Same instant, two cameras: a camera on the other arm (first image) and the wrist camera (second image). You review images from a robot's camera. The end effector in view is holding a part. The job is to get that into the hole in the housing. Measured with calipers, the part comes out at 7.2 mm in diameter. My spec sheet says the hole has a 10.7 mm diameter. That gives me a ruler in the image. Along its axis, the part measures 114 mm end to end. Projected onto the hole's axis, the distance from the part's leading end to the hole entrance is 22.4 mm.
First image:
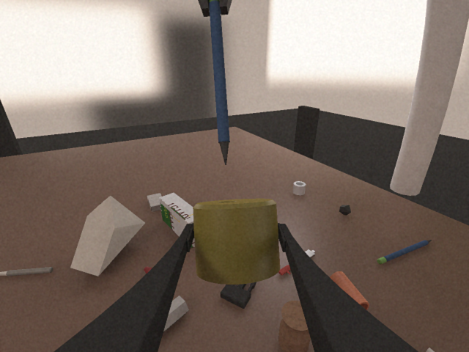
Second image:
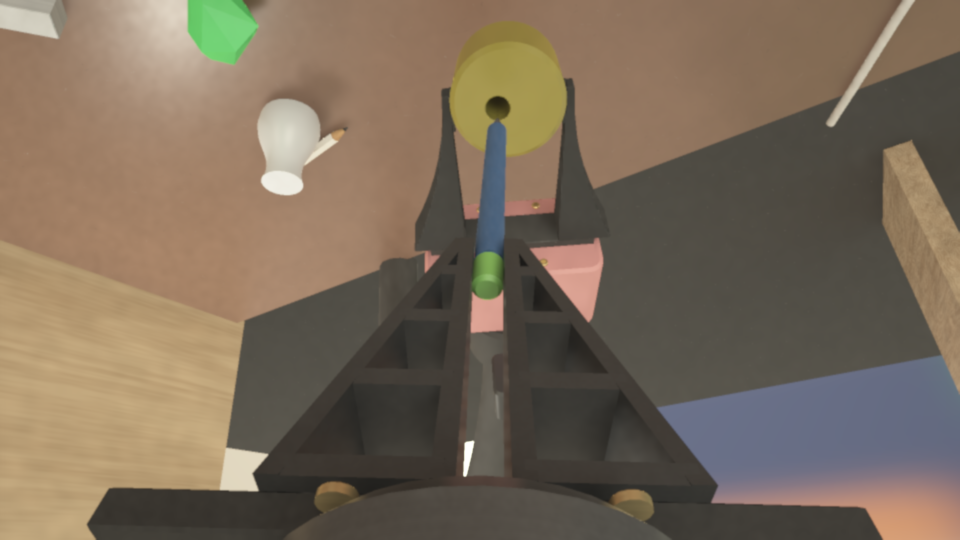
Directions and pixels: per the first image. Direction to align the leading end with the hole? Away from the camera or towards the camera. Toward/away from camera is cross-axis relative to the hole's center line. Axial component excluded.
towards
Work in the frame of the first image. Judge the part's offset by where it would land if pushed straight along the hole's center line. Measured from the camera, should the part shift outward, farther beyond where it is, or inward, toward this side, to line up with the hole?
Inward
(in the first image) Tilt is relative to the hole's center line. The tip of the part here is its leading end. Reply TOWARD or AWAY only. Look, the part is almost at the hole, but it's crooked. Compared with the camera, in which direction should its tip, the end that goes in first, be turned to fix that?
AWAY
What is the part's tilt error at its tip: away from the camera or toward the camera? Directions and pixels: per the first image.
The tip is off by 1.5° toward the camera.
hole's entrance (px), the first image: (227, 201)
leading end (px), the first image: (225, 164)
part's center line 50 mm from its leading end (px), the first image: (220, 85)
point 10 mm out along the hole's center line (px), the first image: (226, 185)
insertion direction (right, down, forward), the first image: [0.05, 1.00, -0.03]
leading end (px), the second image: (497, 118)
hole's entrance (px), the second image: (497, 108)
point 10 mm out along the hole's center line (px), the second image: (497, 117)
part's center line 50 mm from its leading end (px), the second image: (494, 171)
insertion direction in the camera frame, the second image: [0.03, -0.58, 0.82]
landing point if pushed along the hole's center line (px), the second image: (497, 99)
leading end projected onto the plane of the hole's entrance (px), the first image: (227, 201)
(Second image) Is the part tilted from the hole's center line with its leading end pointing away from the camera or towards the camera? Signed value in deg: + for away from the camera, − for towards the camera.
1.4
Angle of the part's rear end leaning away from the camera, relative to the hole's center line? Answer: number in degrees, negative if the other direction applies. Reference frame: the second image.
-1.4
